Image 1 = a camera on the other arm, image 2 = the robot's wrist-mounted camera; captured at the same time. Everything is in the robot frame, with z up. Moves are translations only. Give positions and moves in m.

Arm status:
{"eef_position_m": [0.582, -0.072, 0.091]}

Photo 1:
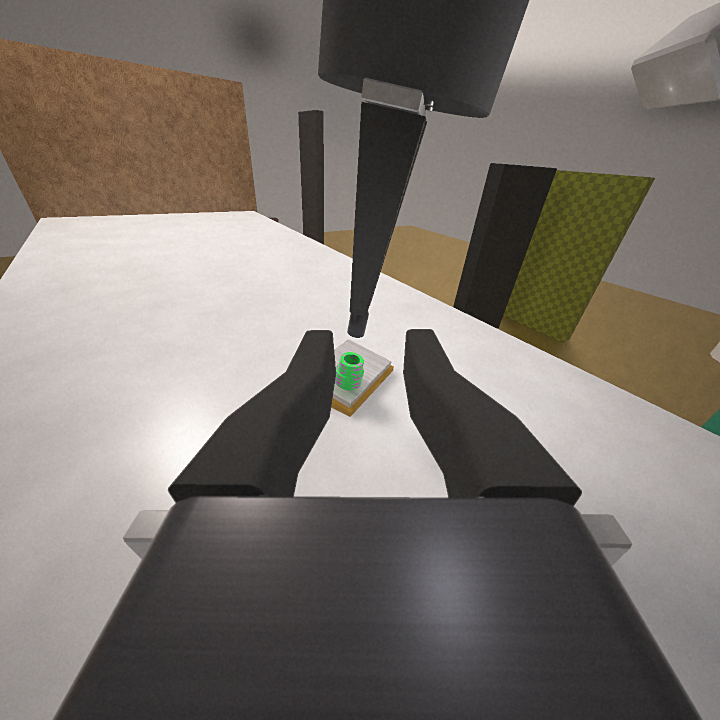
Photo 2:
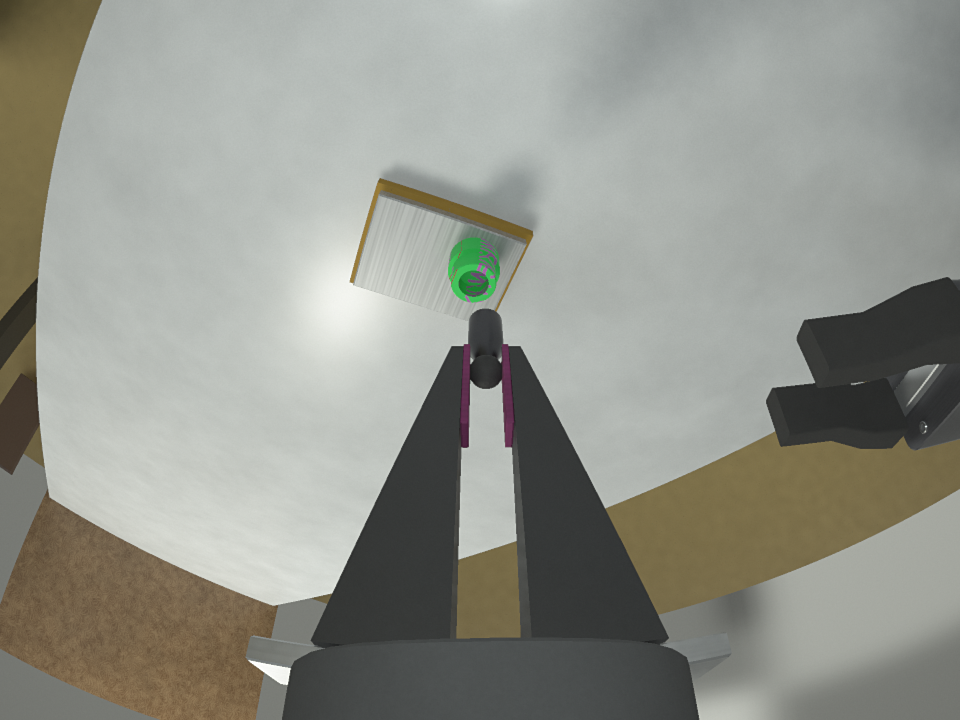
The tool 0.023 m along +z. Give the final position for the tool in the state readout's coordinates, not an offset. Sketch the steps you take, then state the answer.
Now at [0.582, -0.072, 0.091]
Move by [0.000, 0.000, 0.023]
x: 0.582 + 0.000 = 0.582
y: -0.072 + 0.000 = -0.072
z: 0.091 + 0.023 = 0.114
Answer: [0.582, -0.072, 0.114]
